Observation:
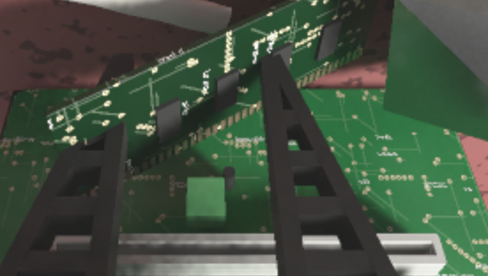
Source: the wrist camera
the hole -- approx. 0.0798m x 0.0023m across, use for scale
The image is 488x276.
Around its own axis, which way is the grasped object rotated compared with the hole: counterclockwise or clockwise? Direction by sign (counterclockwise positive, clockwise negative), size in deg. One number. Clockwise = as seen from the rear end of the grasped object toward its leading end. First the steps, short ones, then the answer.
Across its leading end, its midline runs from (83, 200) to (354, 56)
Matched to the hole, that would run from (72, 120) to (393, 120)
So it's rolled about 31° counterclockwise
Final answer: 31
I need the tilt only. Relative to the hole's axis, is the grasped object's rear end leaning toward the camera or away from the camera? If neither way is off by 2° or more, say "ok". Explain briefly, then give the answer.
If it were straight, the grasped object would be seen about 33° from end-on
It's seen about 33° from end-on
Its rear end leans 33 - 33 = 0°
Final answer: ok
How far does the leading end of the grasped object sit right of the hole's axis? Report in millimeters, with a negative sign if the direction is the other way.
-5.6
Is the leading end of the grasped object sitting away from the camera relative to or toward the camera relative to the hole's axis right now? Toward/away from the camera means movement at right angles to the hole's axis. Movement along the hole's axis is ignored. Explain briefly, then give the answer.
Leading end at (233, 120), hole at (244, 248)
Gap along the axis ≈ 8.0 mm
Pushed straight in, it lands at (231, 138)
Its miss has a component of 105.9 px away from the camera
Scale that way ≈ 4.16 px/mm
Offset = 105.9 / 4.16 = 25.5 mm
Final answer: away
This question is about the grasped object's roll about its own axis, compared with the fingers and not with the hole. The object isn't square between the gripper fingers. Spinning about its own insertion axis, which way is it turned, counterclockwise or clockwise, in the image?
counterclockwise
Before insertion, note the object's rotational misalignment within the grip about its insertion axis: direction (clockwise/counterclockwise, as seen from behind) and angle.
Counterclockwise, 31°
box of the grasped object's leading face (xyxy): [81, 54, 356, 203]
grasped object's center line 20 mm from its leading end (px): (237, 67)
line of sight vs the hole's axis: 21°
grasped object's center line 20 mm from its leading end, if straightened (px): (237, 67)
